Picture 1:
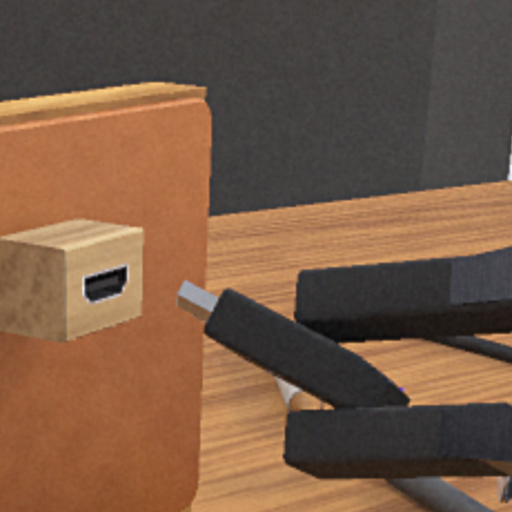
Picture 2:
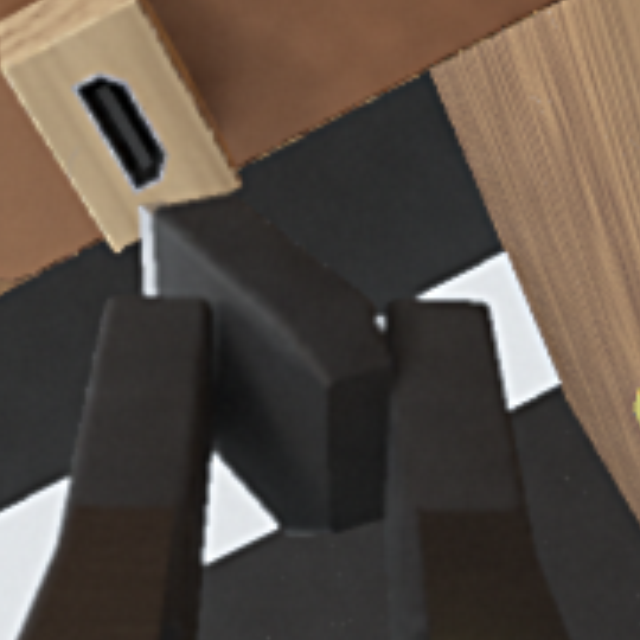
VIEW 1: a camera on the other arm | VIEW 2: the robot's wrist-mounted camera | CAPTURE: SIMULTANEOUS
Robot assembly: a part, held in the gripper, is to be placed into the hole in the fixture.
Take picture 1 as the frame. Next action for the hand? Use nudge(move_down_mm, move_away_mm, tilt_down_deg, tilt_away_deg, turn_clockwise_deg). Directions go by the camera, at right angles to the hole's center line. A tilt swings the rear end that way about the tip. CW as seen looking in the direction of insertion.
nudge(-0.2, 5.7, -16, -2, -26)
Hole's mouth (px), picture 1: x=105, y=284
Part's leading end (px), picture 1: x=193, y=301
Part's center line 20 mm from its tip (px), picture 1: x=284, y=349
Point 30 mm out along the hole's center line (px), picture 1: x=245, y=309
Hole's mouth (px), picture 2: x=125, y=130
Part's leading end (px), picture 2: x=162, y=263
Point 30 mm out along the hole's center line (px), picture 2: x=156, y=250
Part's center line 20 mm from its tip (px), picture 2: x=244, y=340
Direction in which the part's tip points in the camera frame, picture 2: [-0.44, -0.34, 0.83]
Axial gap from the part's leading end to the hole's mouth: 22 mm
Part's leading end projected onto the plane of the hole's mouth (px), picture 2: x=139, y=174
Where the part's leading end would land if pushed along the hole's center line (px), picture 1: x=88, y=283
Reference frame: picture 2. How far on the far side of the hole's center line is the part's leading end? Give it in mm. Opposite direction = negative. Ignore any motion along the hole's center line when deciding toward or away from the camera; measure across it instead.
6
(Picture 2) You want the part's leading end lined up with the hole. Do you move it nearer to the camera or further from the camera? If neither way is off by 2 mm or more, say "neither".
Nearer
